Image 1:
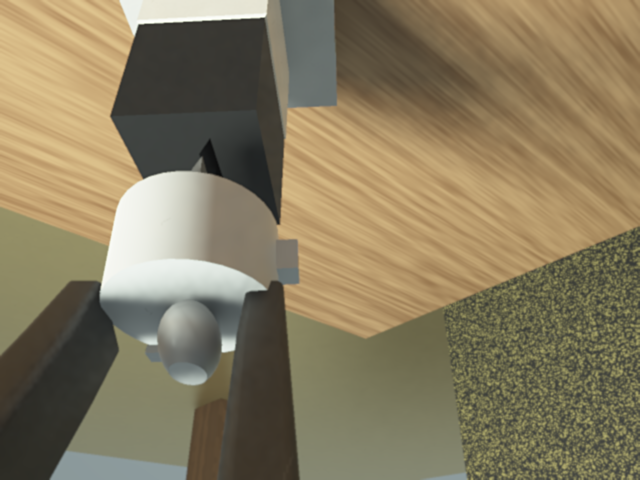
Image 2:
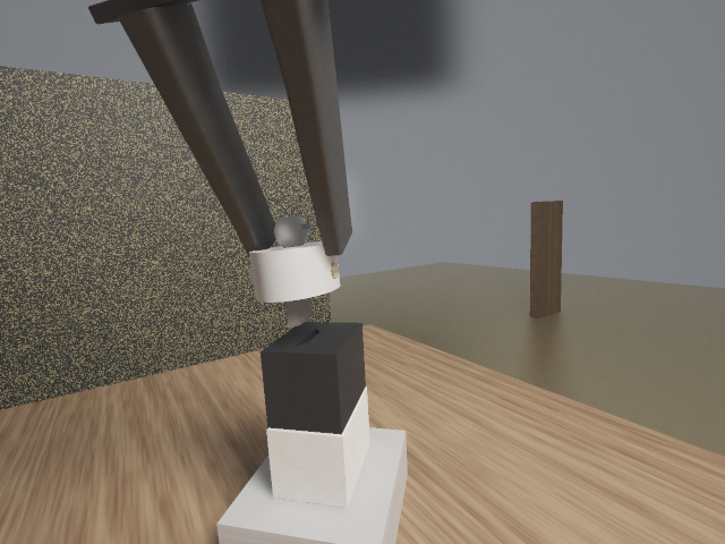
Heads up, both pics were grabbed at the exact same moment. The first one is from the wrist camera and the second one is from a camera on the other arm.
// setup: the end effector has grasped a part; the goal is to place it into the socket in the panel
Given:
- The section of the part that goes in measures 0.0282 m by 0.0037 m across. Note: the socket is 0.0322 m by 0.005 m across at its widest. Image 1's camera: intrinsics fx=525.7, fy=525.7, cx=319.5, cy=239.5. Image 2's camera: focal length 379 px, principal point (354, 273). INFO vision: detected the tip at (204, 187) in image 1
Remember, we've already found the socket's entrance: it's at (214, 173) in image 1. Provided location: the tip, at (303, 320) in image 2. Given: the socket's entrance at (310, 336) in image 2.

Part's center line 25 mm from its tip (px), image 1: (198, 260)
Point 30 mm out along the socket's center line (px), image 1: (202, 254)
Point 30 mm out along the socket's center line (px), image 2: (306, 284)
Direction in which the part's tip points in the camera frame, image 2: [0.11, 0.98, 0.14]
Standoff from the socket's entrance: 1.1 cm
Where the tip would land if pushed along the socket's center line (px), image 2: (305, 340)
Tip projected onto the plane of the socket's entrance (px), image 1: (209, 158)

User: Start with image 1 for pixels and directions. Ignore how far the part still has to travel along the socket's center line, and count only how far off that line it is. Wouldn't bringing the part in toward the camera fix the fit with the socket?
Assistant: No

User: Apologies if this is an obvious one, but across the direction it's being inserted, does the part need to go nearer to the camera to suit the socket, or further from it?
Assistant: further

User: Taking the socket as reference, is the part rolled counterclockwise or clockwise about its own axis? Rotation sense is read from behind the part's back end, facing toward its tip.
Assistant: Clockwise

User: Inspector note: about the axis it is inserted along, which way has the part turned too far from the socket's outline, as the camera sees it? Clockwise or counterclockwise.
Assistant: clockwise

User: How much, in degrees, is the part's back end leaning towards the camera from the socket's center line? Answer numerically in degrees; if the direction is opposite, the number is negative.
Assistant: +1

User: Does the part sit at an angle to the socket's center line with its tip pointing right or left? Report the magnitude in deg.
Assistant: 3° left
